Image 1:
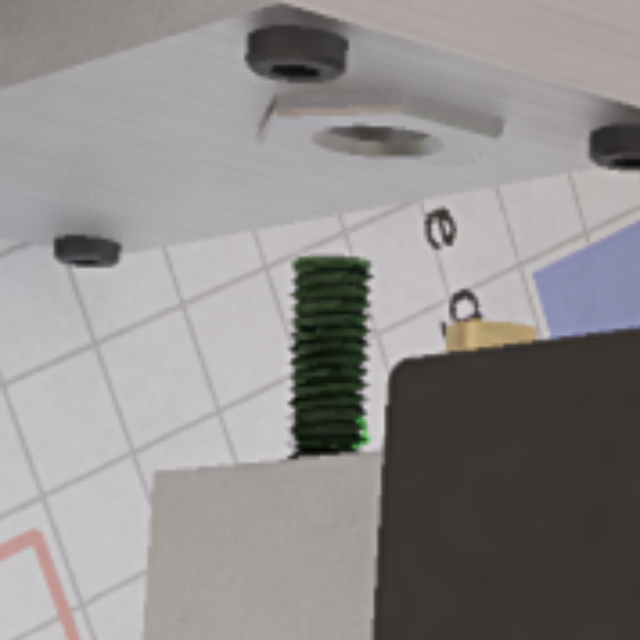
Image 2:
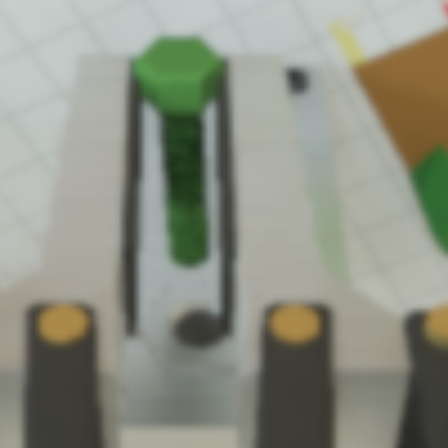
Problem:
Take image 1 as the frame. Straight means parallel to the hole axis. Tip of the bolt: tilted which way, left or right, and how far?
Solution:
2° to the left
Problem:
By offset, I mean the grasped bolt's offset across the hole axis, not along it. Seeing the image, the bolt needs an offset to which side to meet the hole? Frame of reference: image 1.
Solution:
The right
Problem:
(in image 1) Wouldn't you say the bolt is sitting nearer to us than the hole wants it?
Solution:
No
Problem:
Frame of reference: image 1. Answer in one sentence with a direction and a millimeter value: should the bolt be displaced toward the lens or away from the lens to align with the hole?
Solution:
It should be displaced 5 mm toward the lens.
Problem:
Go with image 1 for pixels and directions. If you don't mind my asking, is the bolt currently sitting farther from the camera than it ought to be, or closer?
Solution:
farther
